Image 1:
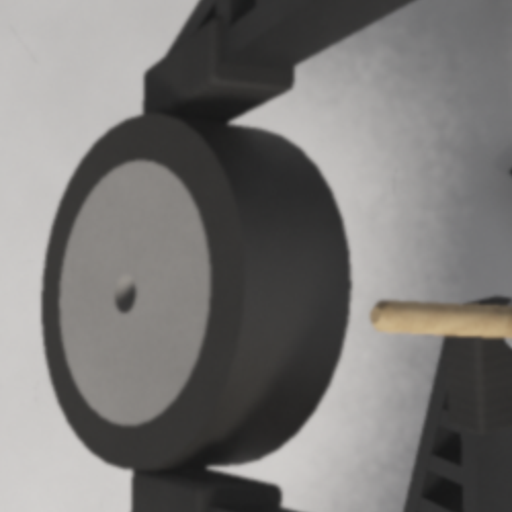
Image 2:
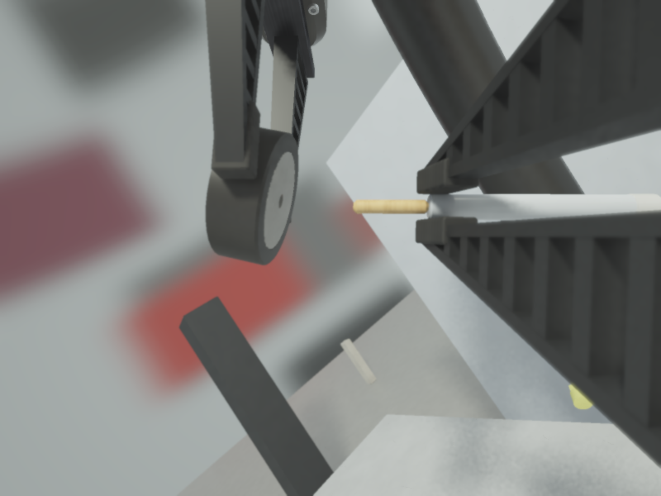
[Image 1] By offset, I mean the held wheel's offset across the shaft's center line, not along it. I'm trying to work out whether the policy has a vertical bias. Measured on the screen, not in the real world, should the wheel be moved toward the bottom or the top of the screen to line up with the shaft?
Bottom
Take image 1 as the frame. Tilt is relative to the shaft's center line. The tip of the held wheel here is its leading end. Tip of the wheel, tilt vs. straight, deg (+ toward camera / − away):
-11.7°
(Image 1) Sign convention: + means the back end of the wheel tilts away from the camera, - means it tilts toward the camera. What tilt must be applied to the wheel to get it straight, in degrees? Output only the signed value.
+11.7
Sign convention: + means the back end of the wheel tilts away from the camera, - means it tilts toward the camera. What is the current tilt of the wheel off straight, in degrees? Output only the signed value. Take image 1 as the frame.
-11.7
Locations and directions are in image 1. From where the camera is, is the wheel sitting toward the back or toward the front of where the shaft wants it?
front
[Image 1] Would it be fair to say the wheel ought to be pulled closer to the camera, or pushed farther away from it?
pushed
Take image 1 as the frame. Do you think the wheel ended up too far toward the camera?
Yes
